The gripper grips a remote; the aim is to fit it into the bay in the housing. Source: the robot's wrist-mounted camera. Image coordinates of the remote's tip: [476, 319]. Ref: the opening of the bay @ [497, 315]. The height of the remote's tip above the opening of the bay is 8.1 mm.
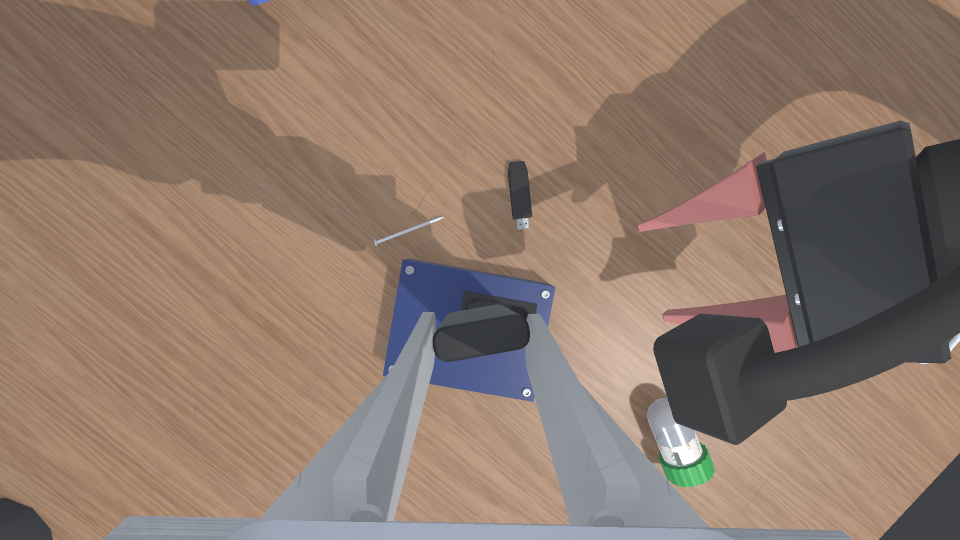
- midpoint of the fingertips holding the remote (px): [480, 333]
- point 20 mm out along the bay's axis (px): [499, 321]
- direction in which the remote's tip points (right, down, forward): [-0.02, 0.04, 1.00]
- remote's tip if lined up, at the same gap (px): [498, 317]
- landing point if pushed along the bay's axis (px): [476, 317]

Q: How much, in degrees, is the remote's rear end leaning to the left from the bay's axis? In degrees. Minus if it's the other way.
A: 0

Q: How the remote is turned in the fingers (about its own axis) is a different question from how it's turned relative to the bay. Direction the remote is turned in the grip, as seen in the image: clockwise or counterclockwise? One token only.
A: counterclockwise

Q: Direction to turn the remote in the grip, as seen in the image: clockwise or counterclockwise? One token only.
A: clockwise

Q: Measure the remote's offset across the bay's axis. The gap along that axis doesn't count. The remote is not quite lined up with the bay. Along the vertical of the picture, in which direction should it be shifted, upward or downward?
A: Upward

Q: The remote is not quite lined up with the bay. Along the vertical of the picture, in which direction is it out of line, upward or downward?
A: Downward

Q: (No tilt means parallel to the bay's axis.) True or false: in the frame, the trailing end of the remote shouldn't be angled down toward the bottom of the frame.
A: False

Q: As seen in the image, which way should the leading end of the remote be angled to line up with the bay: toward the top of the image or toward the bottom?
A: top

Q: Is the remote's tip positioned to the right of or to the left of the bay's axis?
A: left

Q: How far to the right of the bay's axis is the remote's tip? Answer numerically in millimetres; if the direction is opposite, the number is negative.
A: -13.0

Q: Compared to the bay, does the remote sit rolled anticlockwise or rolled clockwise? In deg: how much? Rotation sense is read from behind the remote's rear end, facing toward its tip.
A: 20 degrees anticlockwise

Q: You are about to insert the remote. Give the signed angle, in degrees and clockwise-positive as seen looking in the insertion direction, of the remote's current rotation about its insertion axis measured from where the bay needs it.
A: -20°
